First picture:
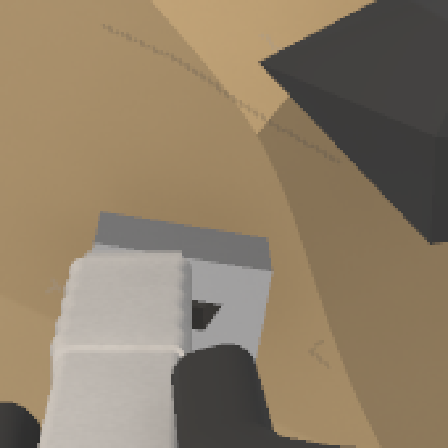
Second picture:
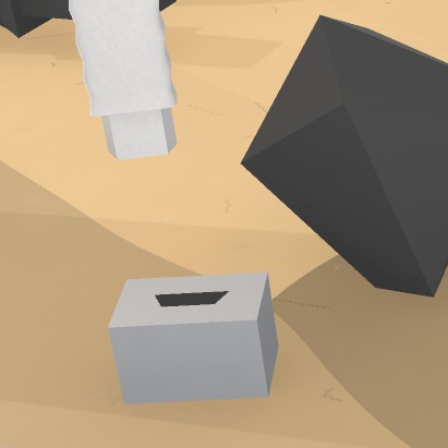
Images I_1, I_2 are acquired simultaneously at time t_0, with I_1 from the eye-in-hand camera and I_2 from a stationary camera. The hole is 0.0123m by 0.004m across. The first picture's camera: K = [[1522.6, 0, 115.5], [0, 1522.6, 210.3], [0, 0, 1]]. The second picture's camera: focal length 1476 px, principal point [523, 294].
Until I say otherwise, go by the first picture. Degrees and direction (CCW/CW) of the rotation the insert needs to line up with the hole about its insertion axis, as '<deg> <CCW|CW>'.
10.0 CW
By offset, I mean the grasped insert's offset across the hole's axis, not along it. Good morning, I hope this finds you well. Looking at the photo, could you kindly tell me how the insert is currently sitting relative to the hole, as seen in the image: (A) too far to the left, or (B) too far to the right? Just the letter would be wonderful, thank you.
A
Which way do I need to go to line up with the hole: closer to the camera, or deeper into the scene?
Deeper into the scene.
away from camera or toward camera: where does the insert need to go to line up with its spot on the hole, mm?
away from camera, 13 mm
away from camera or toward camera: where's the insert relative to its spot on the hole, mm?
toward camera, 13 mm
